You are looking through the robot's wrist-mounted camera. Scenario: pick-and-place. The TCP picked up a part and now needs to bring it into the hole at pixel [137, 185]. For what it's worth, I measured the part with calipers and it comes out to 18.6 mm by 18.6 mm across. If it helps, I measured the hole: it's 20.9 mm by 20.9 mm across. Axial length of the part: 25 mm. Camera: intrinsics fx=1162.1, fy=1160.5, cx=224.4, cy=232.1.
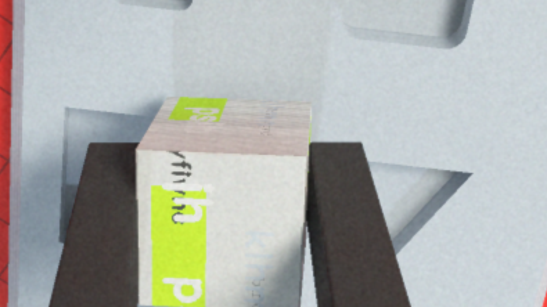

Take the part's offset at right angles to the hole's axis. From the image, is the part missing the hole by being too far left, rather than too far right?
No

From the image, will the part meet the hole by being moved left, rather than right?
Yes

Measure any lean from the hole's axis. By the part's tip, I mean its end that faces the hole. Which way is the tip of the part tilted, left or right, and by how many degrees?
Right, 4.6 degrees

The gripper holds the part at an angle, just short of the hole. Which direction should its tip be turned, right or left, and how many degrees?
Left, 4.6 degrees

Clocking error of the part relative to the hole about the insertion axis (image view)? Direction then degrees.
CCW 5.9 deg

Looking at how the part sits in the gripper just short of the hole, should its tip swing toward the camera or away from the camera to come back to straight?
Its tip should swing 8.0° toward the camera.

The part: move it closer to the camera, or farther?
Farther

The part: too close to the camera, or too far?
Too close
